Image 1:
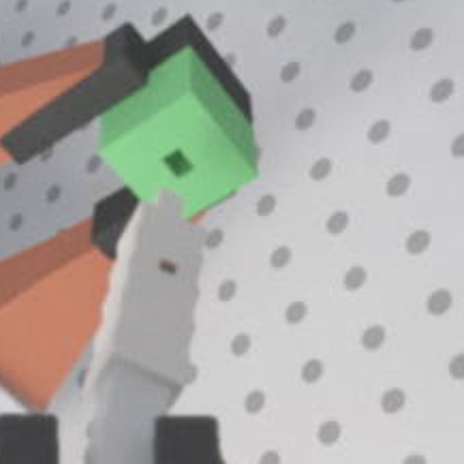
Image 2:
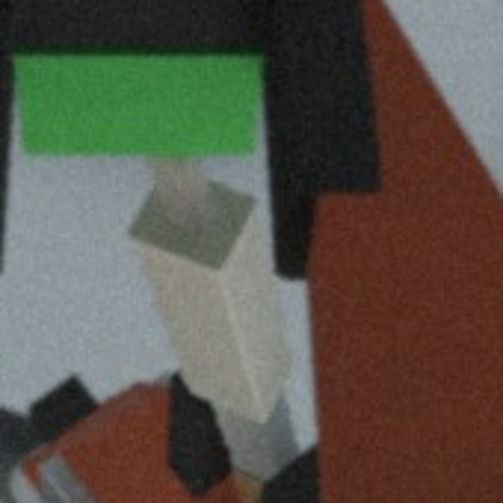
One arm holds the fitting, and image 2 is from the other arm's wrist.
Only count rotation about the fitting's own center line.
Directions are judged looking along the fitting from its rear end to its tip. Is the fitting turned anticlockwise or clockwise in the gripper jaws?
clockwise

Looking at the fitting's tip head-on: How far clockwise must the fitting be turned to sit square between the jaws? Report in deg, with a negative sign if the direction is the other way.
25
